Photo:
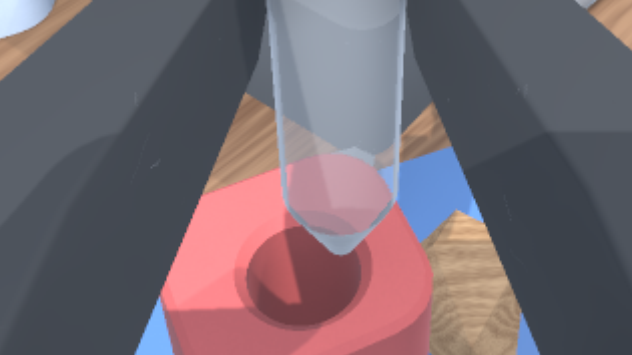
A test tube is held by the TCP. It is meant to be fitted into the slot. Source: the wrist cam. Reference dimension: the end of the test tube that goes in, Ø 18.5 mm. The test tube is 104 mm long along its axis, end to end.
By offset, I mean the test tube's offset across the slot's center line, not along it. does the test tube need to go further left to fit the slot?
yes

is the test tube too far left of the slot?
no

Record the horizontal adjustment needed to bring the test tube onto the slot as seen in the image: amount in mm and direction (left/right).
6.5 mm left

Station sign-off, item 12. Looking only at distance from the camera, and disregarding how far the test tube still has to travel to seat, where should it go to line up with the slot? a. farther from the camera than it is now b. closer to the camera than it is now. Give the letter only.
b

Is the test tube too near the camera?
No
